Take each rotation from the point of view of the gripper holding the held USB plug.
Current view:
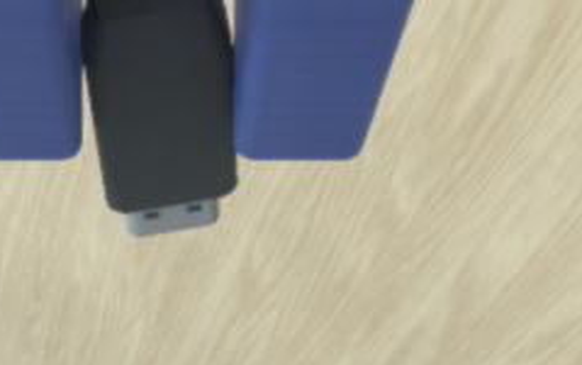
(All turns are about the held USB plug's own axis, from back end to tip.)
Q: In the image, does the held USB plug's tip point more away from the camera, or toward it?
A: Away

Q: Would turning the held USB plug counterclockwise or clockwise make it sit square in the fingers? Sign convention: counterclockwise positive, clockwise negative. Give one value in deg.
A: -9

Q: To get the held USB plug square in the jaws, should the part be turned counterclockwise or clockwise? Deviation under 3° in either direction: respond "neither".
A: Clockwise
